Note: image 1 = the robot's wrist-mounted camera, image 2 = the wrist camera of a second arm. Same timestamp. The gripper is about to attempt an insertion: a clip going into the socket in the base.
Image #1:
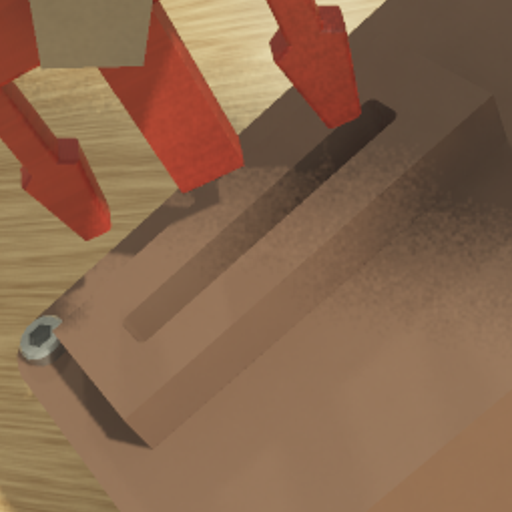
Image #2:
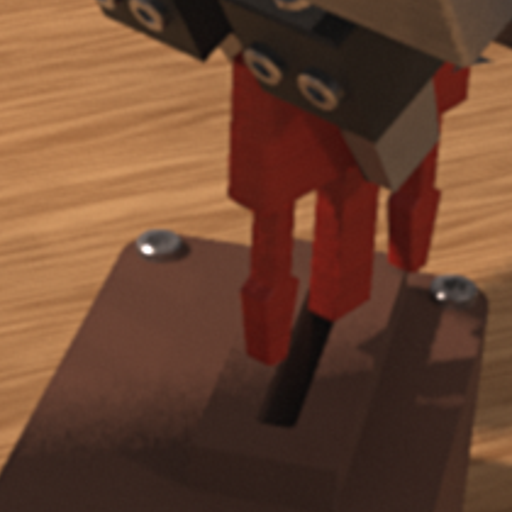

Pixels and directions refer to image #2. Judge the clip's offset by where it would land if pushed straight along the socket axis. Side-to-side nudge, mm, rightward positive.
-4.0 mm

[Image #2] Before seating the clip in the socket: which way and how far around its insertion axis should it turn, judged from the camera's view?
counterclockwise 27°

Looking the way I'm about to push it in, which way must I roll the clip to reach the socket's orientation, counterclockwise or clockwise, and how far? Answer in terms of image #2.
Counterclockwise, 27°.

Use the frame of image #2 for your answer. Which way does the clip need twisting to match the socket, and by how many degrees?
Counterclockwise, 27°

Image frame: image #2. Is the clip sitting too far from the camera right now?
No

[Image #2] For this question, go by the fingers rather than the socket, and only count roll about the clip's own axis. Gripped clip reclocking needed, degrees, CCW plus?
-3°

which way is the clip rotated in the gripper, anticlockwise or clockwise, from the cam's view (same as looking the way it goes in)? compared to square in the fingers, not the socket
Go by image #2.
anticlockwise

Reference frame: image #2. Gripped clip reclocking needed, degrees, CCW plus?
-3°
